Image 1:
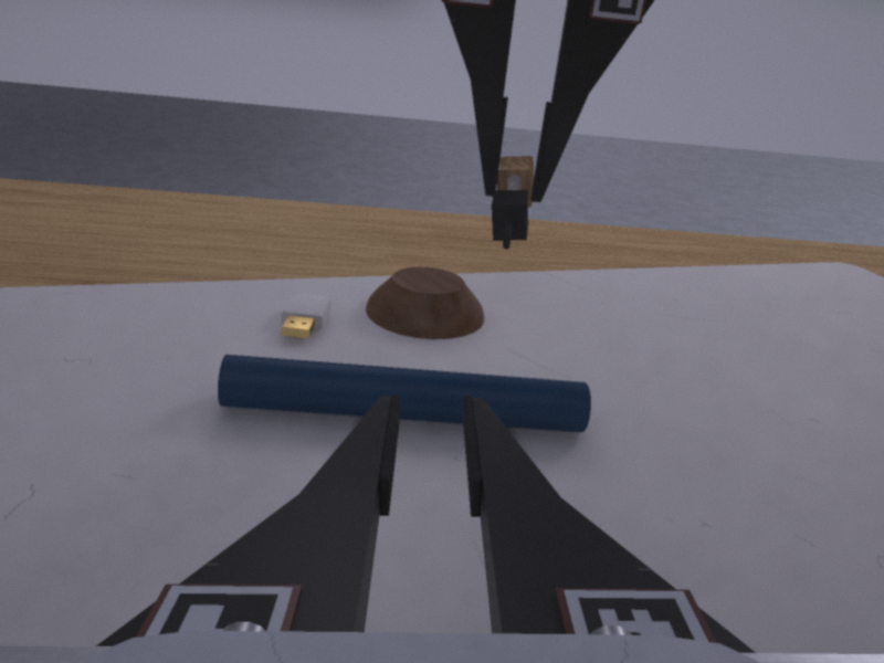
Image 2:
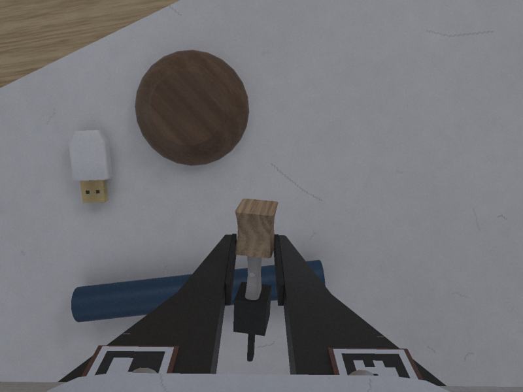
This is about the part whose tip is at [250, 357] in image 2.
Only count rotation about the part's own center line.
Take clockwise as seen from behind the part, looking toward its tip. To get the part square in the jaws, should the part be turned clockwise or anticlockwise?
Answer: Anticlockwise
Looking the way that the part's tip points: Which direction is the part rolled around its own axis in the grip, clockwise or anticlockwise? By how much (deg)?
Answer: 9° clockwise
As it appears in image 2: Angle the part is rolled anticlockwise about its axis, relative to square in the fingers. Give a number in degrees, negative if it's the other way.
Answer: -9
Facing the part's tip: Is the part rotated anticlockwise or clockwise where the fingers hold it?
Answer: Anticlockwise
